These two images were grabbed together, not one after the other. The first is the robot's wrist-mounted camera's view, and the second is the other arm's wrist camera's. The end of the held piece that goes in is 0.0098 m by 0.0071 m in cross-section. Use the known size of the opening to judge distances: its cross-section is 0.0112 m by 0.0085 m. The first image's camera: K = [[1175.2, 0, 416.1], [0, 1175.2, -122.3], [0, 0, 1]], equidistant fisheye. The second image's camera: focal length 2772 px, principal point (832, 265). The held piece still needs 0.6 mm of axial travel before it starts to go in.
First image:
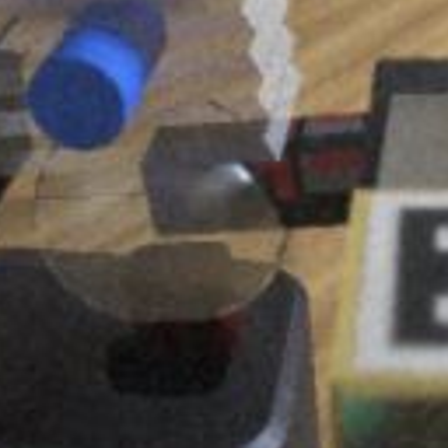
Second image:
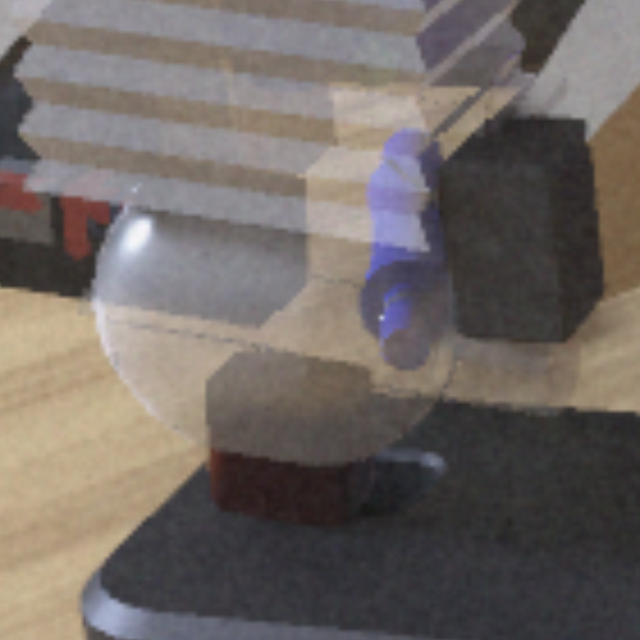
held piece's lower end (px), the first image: (193, 335)
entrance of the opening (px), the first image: (165, 363)
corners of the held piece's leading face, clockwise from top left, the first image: (154, 316), (245, 313), (235, 355), (140, 357)
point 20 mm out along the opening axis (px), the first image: (139, 184)
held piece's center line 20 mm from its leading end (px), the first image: (150, 157)
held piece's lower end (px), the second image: (293, 496)
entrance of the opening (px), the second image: (347, 479)
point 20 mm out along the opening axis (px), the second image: (312, 203)
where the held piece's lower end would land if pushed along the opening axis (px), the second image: (294, 504)
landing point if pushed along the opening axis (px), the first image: (194, 340)

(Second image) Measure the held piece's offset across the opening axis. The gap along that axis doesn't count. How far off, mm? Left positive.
3.7 mm

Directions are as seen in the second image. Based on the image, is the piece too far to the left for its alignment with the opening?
Yes

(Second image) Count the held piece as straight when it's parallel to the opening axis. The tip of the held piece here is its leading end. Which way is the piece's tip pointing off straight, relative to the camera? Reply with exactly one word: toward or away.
away

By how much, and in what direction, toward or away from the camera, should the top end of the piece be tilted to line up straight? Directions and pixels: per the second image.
3° away from the camera

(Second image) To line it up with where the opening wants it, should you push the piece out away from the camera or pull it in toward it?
Push out

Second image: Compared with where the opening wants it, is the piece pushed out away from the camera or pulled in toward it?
Pulled in

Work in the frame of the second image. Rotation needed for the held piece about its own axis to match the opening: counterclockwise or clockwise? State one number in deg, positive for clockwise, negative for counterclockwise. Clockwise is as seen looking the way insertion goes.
0

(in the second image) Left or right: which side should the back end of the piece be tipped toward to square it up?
Left

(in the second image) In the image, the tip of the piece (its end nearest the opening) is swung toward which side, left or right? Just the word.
left
